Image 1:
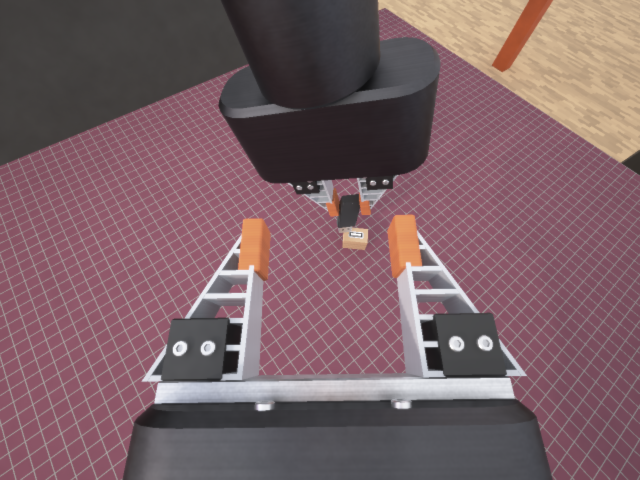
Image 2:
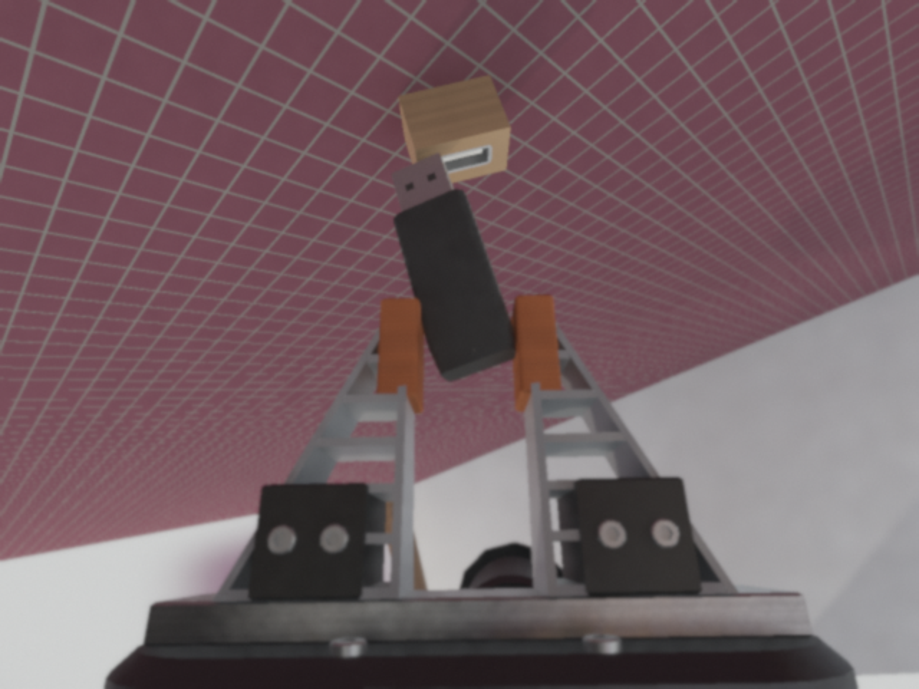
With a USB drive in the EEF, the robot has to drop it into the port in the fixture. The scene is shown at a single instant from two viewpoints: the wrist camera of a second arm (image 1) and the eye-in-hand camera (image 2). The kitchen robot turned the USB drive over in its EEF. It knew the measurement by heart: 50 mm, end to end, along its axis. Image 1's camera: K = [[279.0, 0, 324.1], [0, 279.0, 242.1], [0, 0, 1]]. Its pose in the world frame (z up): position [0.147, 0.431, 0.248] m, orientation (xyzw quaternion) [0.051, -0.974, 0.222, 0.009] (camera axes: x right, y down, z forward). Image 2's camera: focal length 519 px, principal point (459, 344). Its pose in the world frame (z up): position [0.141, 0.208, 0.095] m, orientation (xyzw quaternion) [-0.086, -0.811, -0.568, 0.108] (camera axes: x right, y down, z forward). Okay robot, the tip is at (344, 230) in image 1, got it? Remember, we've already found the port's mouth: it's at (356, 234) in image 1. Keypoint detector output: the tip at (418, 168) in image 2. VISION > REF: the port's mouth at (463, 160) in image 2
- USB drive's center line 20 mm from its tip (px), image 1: (347, 218)

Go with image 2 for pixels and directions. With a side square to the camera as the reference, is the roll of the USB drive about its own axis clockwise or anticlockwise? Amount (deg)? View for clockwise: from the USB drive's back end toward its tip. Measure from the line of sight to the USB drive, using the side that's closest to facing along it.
9° anticlockwise

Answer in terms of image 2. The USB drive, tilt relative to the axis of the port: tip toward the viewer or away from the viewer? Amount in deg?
2° away

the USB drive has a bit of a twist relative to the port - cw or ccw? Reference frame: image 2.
ccw
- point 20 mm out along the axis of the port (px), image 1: (359, 224)
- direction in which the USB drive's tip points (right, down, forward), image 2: [-0.27, -0.89, 0.37]
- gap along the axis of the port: 1 mm
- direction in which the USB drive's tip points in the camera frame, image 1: [-0.04, 0.47, 0.88]

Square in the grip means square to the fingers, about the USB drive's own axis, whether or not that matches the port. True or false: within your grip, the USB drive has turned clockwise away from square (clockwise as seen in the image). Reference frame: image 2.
False

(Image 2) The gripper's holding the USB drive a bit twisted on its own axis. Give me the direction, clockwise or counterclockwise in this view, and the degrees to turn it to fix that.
Clockwise, 15°
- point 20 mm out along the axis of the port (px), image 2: (488, 231)
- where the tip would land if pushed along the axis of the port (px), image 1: (344, 231)

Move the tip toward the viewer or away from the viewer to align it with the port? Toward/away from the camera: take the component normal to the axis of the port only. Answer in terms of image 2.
away

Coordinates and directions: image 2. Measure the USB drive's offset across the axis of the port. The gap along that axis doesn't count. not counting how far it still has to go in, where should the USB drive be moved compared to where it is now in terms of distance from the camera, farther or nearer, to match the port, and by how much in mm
farther, 4 mm

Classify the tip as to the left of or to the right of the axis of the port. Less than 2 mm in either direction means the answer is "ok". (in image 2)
left
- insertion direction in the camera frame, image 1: [-0.04, 0.43, 0.90]
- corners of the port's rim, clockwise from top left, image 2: (437, 159), (489, 147), (488, 161), (438, 173)
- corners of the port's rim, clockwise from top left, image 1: (349, 231), (362, 233), (362, 237), (349, 236)
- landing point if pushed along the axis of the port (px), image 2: (416, 163)
